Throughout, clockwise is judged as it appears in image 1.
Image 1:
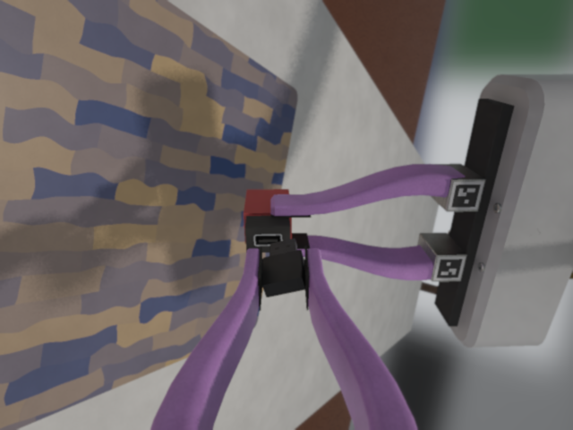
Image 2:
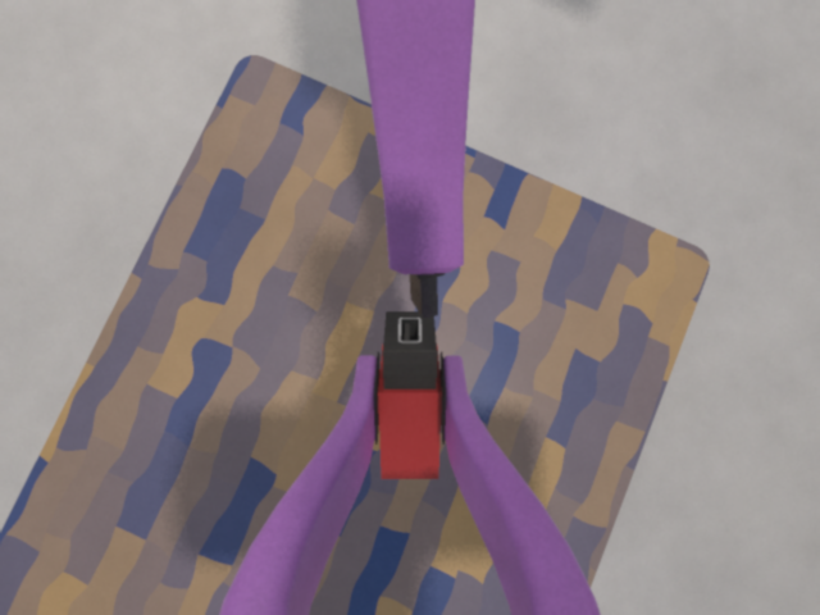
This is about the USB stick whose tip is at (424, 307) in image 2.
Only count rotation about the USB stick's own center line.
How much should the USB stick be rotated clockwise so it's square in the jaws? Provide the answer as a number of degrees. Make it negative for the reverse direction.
15
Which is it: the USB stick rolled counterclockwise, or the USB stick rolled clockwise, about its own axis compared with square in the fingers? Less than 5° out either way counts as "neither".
Counterclockwise
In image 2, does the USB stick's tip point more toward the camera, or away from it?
Away
